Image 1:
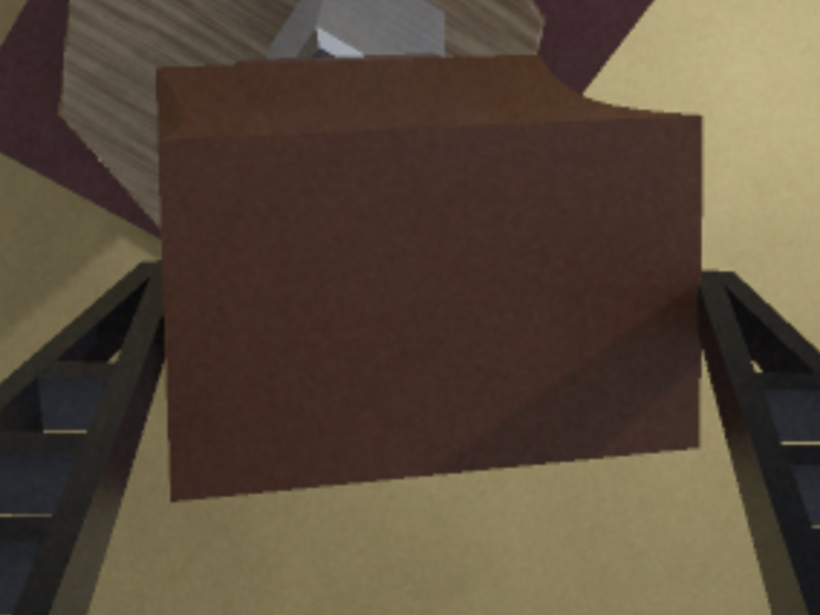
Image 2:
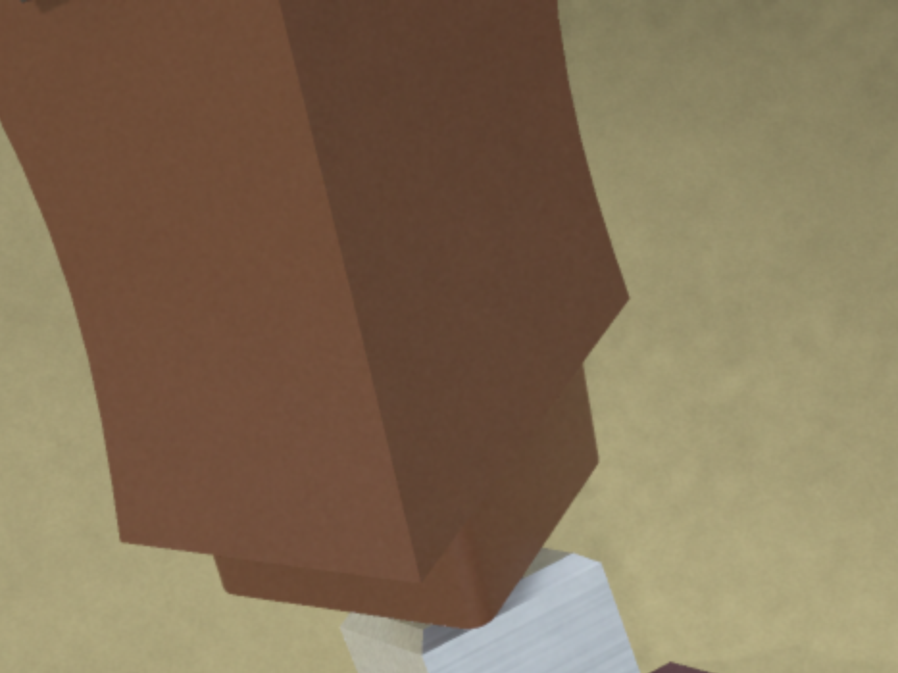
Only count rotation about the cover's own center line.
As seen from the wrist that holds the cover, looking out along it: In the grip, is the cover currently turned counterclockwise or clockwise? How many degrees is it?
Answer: 1.8° counterclockwise

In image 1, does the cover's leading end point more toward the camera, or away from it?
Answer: Away

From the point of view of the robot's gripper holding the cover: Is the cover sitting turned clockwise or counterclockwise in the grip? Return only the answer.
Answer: Counterclockwise
